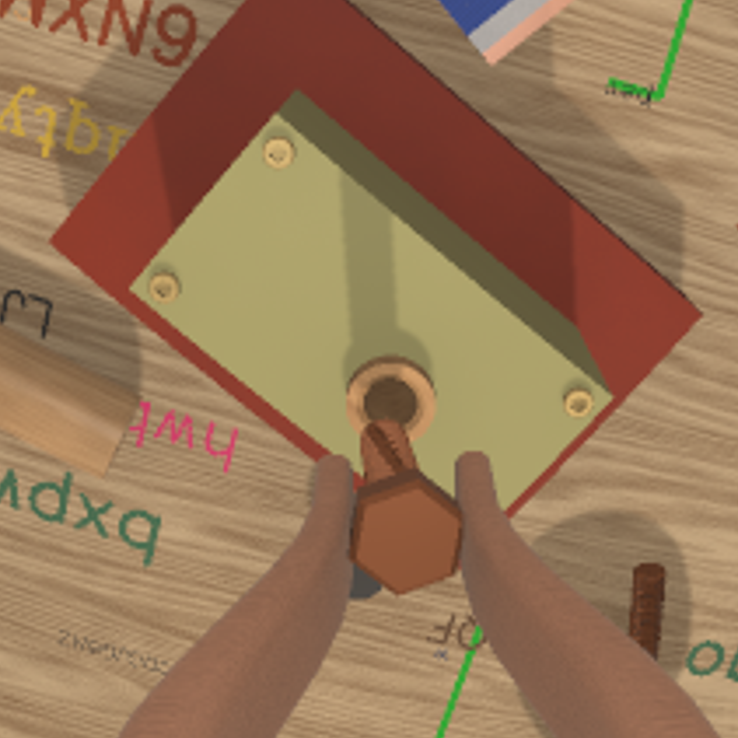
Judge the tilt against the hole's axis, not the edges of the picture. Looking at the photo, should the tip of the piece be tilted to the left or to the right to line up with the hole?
To the right.

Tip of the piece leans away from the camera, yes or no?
Yes

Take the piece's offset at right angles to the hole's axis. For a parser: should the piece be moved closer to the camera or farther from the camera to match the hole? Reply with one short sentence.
It should be moved closer to the camera.

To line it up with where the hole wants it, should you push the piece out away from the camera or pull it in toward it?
Pull in

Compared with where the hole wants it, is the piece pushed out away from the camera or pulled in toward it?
Pushed out

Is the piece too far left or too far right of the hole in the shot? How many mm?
Left, 1 mm

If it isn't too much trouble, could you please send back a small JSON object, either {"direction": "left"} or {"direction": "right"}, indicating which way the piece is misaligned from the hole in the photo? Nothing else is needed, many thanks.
{"direction": "left"}
